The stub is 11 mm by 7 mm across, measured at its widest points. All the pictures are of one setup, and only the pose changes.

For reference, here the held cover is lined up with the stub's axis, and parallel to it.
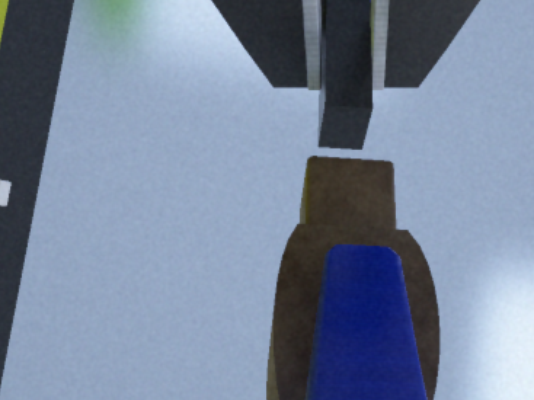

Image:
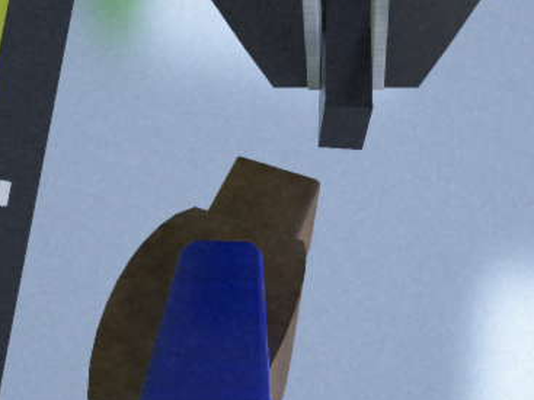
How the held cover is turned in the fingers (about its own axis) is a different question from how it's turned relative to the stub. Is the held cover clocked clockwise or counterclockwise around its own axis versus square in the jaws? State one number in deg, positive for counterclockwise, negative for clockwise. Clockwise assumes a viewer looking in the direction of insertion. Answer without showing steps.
-2
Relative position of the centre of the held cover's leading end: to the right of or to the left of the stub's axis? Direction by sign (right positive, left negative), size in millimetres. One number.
-9.6
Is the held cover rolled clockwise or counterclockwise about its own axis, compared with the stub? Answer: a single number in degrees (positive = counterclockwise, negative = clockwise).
1
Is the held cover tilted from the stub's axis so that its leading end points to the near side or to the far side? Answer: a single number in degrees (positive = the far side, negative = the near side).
12
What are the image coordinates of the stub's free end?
(344, 128)
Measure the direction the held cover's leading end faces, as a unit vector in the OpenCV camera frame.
[0.28, -0.69, 0.67]
